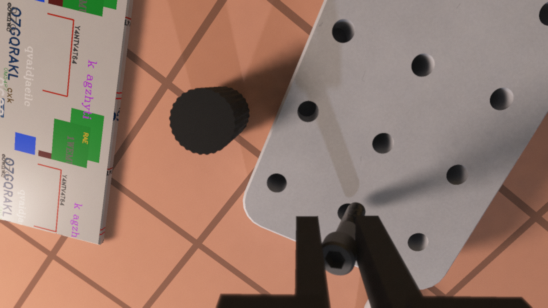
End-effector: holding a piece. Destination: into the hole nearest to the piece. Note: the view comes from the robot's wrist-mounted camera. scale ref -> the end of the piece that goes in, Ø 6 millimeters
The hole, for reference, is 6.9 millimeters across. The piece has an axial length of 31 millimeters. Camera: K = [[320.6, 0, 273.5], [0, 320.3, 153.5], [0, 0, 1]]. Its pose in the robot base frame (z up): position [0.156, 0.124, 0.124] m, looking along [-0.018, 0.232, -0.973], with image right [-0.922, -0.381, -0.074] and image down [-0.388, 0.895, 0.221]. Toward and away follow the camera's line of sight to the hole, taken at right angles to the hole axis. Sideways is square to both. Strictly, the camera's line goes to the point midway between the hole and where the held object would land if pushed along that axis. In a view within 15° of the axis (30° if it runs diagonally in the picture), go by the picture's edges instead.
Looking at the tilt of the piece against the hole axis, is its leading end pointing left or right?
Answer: right

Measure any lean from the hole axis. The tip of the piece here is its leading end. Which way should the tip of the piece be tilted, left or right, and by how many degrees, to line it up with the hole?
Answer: Left, 18 degrees

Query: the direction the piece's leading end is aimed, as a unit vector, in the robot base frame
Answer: [-0.29, -0.16, -0.94]

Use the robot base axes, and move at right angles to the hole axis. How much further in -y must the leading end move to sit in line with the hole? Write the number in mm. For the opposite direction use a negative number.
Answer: -3

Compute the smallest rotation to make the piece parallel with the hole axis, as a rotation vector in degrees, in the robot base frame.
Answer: [9, -17, 0]

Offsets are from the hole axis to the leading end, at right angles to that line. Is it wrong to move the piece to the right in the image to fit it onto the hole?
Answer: Yes

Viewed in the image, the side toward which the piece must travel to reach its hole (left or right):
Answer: Left

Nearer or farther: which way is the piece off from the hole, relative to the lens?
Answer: Nearer

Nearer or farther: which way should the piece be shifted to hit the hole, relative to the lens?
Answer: Farther

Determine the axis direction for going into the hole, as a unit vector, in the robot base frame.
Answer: [0.00, 0.00, -1.00]
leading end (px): (356, 210)
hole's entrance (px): (347, 212)
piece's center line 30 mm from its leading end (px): (336, 258)
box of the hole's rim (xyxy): [337, 203, 357, 222]
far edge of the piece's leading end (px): (359, 218)
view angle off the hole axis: 24°
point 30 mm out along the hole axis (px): (365, 260)
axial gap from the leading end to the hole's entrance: 4 mm
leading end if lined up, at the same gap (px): (349, 217)
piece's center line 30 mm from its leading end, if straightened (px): (378, 259)
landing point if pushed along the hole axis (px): (354, 205)
